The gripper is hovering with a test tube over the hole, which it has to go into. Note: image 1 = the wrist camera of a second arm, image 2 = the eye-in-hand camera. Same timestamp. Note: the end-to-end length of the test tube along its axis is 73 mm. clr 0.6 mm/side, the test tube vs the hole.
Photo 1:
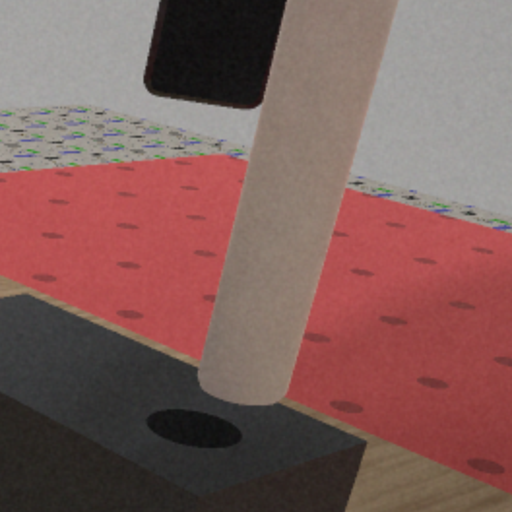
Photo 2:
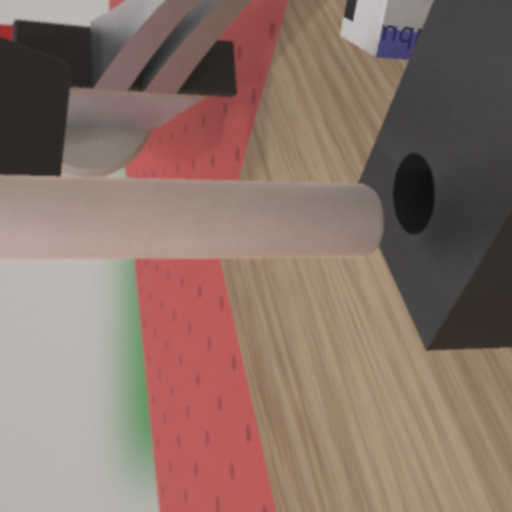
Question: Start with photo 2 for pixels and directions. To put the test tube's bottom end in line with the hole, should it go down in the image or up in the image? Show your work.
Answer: Leading end at [367, 220], hole at [412, 193]
Gap along the axis ≈ 6.3 mm
Pushed straight in, it lands at [407, 221]
Its miss has a component of 27.8 px down in the image
Scale that way ≈ 6.88 px/mm
Offset = 27.8 / 6.88 = 4.0 mm
Answer: up

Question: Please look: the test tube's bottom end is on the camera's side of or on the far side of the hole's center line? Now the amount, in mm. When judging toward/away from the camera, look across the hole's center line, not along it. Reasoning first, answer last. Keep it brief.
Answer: Photo 2: leading end at [367, 220], hole at [412, 193]
Photo 1: leading end at [240, 389], hole at [193, 428]
Let g be the gap along the axis, d the offset away from photo 2's camera, and s the offset downward in photo 2
s ≈ 4.0 mm
In photo 2 it looks 6.2 mm out along the axis: 0.87 g + 0.5 d - 0.01 s = 6.2
In photo 1 it looks 5.4 mm out along the axis: 0.93 g - 0.37 d + 0.05 s = 5.4
Solving: g = 6.2 mm, d = 1.6 mm
Answer: 1.6 mm to the far side
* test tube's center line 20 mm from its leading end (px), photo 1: [284, 220]
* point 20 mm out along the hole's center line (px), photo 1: [231, 268]
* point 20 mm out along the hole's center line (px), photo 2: [282, 190]
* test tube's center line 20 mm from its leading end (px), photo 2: [235, 219]
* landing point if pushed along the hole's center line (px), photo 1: [227, 438]

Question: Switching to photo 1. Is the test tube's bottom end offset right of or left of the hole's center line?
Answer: right

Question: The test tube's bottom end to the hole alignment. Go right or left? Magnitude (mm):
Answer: 4.2 mm left
